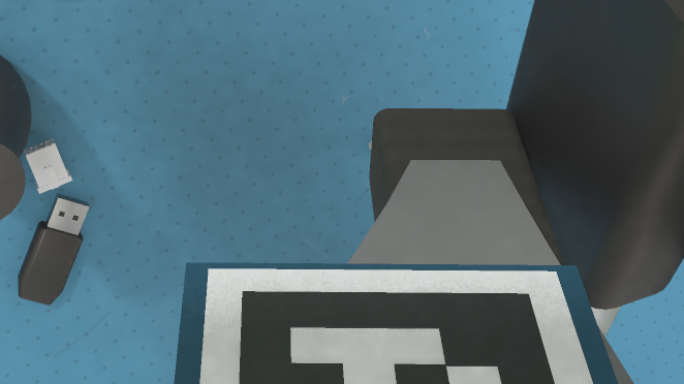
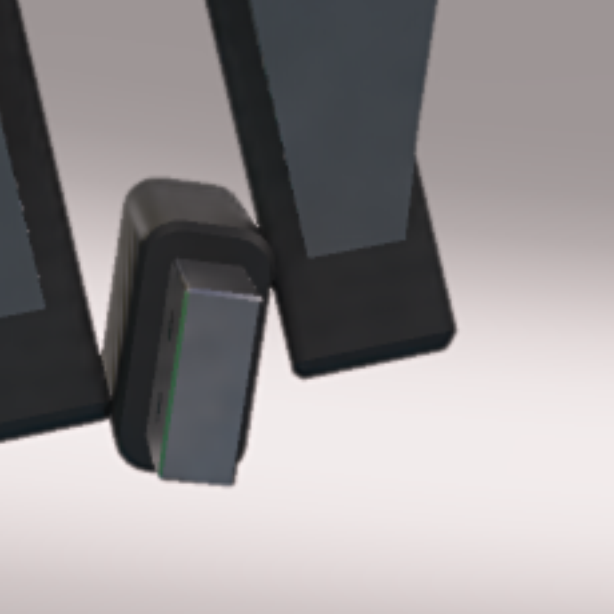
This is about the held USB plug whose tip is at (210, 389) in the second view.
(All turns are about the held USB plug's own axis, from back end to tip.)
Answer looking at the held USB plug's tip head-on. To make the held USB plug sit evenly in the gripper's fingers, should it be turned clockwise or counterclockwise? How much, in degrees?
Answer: Counterclockwise, 20 degrees
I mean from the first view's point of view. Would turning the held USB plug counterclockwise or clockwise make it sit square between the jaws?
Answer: Clockwise
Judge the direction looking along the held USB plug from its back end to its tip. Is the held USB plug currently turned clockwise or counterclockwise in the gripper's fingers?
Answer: Counterclockwise
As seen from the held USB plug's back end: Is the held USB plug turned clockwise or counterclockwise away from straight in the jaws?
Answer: Counterclockwise
